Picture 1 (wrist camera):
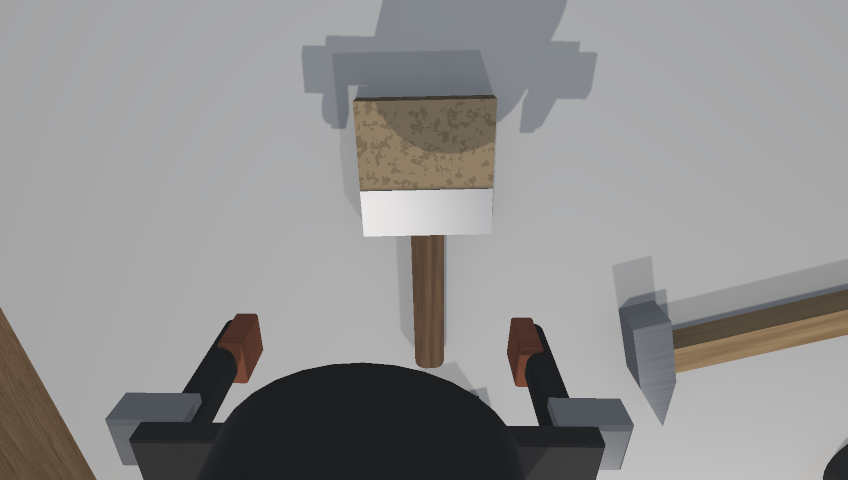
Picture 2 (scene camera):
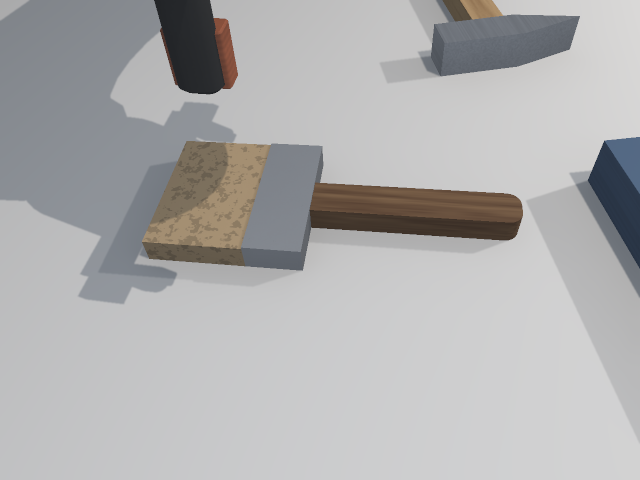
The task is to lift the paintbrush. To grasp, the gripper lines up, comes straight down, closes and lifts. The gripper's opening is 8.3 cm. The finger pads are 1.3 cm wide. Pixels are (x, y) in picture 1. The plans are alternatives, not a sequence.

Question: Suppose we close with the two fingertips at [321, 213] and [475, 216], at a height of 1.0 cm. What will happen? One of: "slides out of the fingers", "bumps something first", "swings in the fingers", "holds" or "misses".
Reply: bumps something first

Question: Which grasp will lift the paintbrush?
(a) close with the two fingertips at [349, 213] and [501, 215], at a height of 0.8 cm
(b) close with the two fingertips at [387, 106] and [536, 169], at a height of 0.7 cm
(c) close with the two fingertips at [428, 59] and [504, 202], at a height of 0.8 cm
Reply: (a)

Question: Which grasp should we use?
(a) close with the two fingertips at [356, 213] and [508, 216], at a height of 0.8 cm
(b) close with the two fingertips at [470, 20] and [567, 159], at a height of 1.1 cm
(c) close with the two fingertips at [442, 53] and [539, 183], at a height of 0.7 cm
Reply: (a)
